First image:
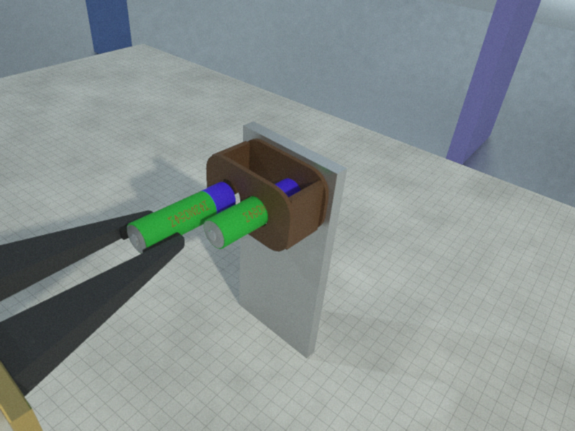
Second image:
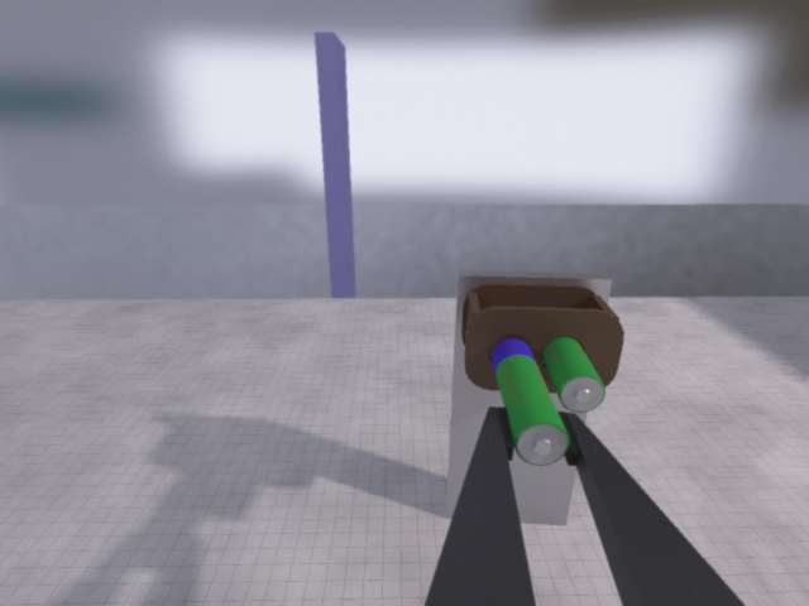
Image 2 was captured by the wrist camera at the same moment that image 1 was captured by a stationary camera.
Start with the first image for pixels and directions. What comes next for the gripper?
It's lined up and straight, so slide it straight in.

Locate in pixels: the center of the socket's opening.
(228, 193)

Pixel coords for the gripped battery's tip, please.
(226, 195)

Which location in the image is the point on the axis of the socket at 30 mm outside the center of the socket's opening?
(178, 219)

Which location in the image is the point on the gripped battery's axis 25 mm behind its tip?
(184, 215)

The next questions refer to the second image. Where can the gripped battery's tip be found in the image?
(511, 356)

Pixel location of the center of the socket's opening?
(510, 353)

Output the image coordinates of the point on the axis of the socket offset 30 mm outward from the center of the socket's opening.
(524, 400)

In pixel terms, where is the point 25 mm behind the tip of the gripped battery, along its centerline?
(524, 393)

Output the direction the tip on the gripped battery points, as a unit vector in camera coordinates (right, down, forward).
[0.05, -0.36, 0.93]

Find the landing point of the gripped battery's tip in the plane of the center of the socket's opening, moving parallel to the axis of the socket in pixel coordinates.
(510, 353)

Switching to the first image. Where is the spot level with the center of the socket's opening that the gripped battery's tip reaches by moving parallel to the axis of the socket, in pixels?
(228, 194)

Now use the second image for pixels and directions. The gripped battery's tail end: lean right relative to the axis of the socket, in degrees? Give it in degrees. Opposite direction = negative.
1

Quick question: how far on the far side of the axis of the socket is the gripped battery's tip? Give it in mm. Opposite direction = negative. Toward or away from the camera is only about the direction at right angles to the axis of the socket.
0

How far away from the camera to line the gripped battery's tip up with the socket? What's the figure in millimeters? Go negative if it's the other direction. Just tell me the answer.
0
